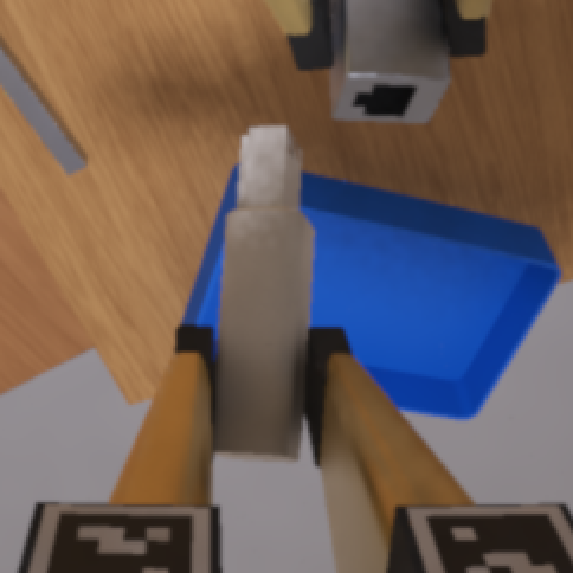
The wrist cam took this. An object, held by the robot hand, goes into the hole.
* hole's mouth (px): (389, 101)
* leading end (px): (276, 138)
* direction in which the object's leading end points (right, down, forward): [0.08, -0.98, 0.17]
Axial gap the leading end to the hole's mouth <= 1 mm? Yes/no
yes
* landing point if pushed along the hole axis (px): (276, 135)
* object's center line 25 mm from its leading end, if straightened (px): (277, 277)
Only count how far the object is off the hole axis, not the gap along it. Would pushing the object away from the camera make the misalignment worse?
Yes
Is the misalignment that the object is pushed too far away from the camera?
Yes
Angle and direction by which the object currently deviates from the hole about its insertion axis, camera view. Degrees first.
18° counterclockwise
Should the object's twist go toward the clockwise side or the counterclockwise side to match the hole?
clockwise
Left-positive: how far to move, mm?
-19.1 mm
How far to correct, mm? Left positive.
-19.1 mm
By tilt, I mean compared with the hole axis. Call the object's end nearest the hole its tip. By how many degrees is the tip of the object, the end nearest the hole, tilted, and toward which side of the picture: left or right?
4° to the right
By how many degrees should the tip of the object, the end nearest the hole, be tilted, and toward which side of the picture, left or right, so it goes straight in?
4° to the left
